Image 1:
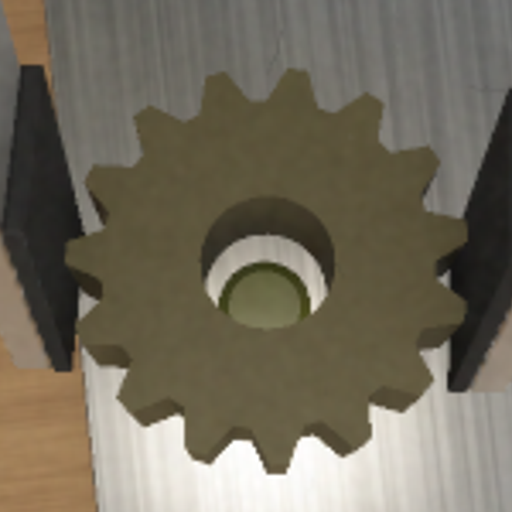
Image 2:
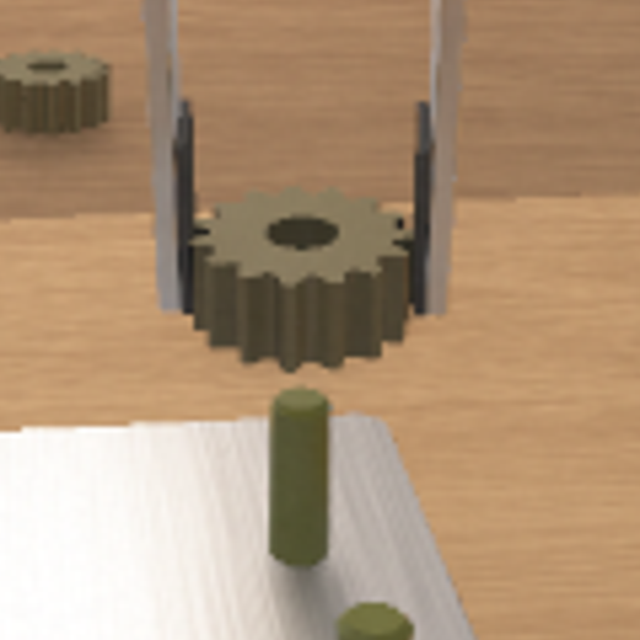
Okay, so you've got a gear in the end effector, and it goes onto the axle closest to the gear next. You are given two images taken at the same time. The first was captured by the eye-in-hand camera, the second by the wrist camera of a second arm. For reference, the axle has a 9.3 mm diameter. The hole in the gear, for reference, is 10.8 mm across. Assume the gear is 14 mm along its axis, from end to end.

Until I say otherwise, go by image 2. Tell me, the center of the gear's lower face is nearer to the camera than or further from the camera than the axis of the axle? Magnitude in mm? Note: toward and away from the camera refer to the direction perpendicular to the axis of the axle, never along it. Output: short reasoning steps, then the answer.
Bottom at (301, 316), axle at (301, 397)
Gap along the axis ≈ 13.4 mm
Pushed straight on, it lands at (300, 398)
Its miss has a component of 0.3 px nearer to the camera
Scale that way ≈ 2.96 px/mm
Offset = 0.3 / 2.96 = 0.1 mm
Final answer: nearer, 0.1 mm
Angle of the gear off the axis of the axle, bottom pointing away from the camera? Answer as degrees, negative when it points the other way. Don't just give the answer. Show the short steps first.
If it were straight, the gear would be seen about 66° from end-on
It's seen about 61° from end-on
Its rear end leans 66 - 61 = 5° nearer to the camera, so its bottom points further from the camera
Final answer: +5
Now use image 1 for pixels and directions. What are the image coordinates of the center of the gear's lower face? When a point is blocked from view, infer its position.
(265, 293)
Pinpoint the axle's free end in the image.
(264, 306)
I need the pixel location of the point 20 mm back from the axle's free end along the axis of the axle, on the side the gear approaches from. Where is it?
(264, 287)
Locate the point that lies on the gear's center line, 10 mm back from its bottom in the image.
(267, 271)
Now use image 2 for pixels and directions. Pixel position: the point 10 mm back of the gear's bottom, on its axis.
(302, 257)
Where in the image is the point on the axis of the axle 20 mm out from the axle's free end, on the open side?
(303, 275)
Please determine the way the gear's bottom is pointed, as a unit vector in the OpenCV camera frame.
[0.02, 0.92, 0.40]
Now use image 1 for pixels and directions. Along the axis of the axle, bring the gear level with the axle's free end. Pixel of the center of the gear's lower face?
(265, 305)
